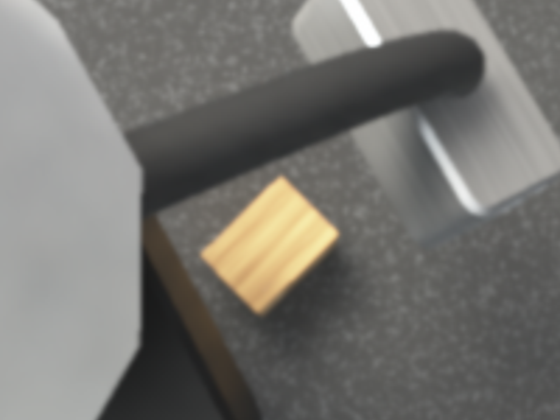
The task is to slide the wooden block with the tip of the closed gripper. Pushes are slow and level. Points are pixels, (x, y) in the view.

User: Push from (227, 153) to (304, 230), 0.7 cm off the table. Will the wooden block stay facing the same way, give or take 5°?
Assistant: No
